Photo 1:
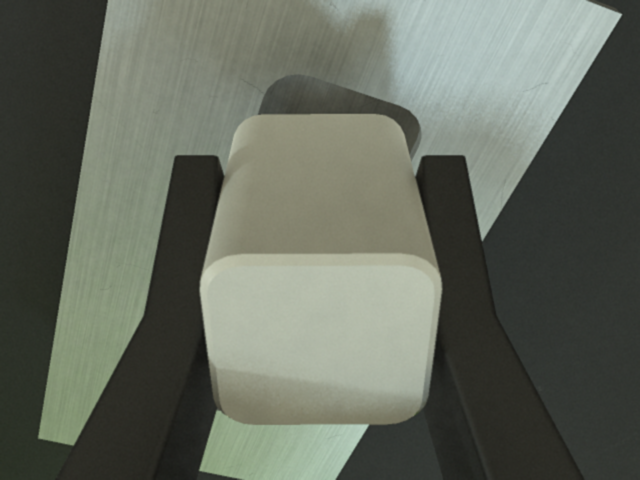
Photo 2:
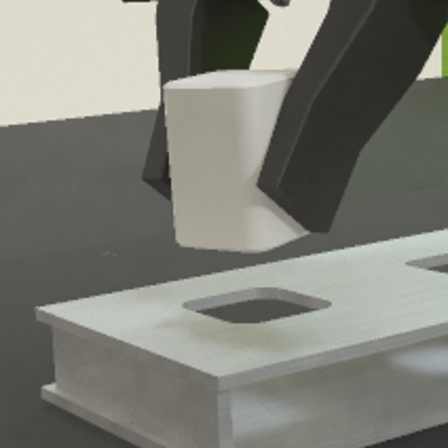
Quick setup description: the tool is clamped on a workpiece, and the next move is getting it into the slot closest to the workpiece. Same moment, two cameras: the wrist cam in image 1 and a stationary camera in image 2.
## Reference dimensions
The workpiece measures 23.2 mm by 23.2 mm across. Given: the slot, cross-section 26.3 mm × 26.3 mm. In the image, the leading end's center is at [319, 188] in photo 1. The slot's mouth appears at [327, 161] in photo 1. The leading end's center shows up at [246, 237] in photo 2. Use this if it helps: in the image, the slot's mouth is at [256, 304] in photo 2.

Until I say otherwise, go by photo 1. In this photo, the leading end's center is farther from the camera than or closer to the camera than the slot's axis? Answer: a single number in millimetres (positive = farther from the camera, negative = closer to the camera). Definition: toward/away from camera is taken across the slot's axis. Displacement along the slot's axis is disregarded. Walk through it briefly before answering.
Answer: Photo 1: leading end at [319, 188], slot at [327, 161]
Photo 2: leading end at [246, 237], slot at [256, 304]
Let g be the gap along the axis, d the offset away from photo 1's camera, and s the offset to the right in photo 1
s ≈ -1.2 mm
In photo 1 it looks 3.7 mm out along the axis: 0.5 g + 0.86 d + 0.01 s = 3.7
In photo 2 it looks 14.0 mm out along the axis: 0.97 g + 0.2 d + 0.13 s = 14.0
Solving: g = 15.6 mm, d = -4.7 mm
=> -4.7
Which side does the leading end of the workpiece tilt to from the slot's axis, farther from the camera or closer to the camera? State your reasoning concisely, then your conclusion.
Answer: Leading end at [319, 188]
30 mm back along its center line: [320, 329]
If it were straight, that would be at [318, 339]
The difference has a component of 10.0 px closer to the camera
At about 6.77 px/mm, that's 10.0 / 6.77 = 1.5 mm
Its tail end leans asin(1.5 / 30) = 3° that way, so its leading end points farther from the camera
=> Farther
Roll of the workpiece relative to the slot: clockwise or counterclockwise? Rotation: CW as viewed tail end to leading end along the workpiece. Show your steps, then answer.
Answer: Across its leading end, its midline runs from [243, 188] to [395, 187]
Matched to the slot, that would run from [245, 166] to [389, 209]
So it's rolled about 19° counterclockwise
=> Counterclockwise
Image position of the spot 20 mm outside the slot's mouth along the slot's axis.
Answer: [328, 233]
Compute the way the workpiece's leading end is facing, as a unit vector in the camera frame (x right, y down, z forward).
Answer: [-0.01, -0.56, 0.83]
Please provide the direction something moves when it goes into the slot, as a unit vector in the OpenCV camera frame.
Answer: [0.00, -0.60, 0.80]
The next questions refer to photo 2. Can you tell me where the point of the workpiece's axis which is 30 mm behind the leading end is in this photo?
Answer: [235, 93]
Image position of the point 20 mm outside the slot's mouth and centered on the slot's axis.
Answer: [252, 212]
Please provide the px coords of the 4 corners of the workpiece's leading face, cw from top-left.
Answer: [173, 245], [232, 223], [317, 229], [260, 253]
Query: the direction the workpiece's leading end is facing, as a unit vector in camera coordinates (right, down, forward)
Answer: [0.09, 0.97, 0.25]
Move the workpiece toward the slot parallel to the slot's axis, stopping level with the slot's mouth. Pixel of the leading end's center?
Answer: [248, 309]
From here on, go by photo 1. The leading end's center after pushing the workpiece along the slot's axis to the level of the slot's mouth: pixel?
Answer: [319, 136]
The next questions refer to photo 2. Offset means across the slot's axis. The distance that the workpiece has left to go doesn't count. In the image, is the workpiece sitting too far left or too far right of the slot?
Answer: Left
